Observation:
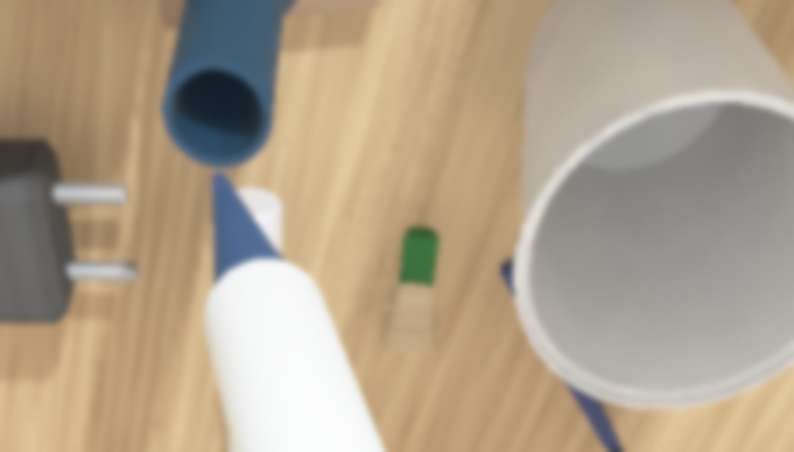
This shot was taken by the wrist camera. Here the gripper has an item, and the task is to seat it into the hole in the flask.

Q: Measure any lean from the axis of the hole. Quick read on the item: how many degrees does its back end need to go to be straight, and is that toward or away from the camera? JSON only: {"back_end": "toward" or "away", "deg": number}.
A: {"back_end": "away", "deg": 9}
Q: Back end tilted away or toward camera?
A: toward
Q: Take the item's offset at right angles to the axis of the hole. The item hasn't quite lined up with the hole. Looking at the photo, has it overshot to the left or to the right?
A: It has overshot to the right.
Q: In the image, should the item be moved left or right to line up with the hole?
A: Left
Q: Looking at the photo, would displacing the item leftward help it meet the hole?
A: Yes
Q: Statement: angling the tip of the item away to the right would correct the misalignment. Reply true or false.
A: true
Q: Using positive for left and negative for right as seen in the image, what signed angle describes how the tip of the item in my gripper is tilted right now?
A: 10°
